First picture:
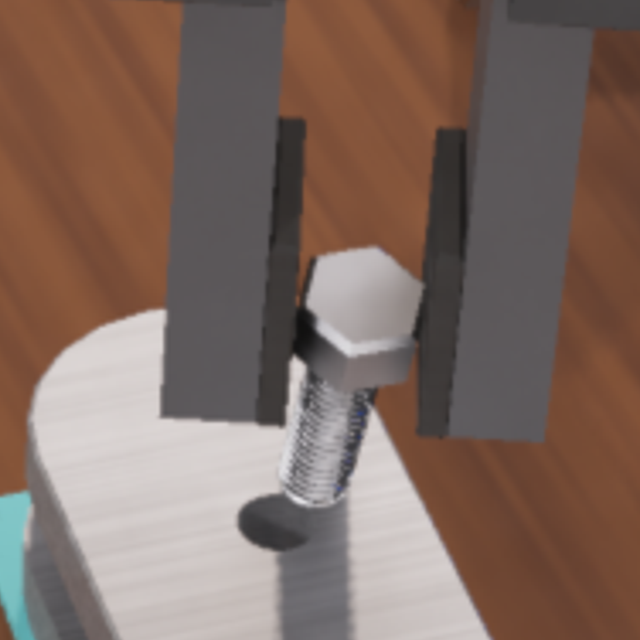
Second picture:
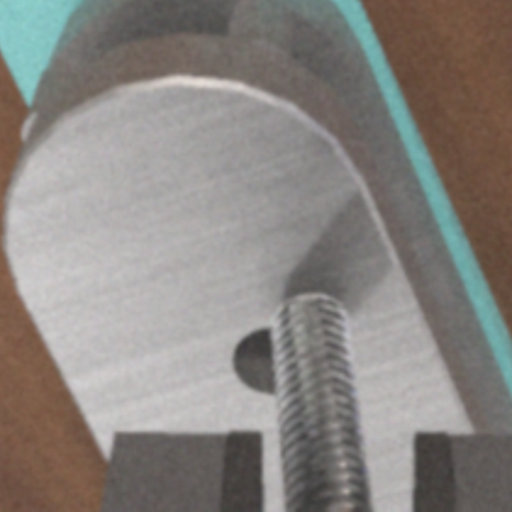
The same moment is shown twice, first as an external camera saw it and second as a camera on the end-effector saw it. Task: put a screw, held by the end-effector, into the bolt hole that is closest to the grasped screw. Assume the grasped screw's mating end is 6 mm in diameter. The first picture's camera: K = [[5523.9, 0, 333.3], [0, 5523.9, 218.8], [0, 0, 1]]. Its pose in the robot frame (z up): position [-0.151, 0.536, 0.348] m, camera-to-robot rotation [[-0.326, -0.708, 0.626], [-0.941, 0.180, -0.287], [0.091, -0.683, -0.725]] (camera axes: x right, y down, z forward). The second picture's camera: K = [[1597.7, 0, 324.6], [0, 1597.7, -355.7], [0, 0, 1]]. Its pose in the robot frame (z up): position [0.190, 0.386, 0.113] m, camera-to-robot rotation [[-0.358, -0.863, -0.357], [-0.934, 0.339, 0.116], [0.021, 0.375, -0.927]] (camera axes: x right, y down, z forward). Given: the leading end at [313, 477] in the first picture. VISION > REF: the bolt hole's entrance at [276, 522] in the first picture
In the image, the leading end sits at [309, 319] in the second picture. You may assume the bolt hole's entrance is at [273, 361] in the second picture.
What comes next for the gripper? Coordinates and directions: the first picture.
Swing the screw's tail end 6° to the left and 10° further from the camera, pivoting on its leading end. Move the screw 2.6 mm to the left and 4.5 mm nearer to the camera. Then guide it straight in.
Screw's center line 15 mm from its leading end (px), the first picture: [345, 365]
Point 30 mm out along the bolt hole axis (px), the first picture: [298, 235]
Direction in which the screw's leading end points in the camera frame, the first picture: [-0.16, 0.60, 0.78]
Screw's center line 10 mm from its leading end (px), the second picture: [321, 440]
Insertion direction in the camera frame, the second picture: [0.01, -0.30, 0.95]
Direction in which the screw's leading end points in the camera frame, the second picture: [-0.10, -0.46, 0.88]
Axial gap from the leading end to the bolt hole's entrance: 0.7 mm
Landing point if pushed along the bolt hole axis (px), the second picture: [309, 312]
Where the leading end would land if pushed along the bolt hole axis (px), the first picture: [313, 484]

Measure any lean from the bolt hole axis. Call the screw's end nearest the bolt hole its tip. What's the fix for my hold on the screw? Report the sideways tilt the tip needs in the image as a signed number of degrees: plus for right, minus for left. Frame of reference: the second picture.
7°

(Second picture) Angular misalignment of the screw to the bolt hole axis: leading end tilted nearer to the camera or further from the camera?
Nearer
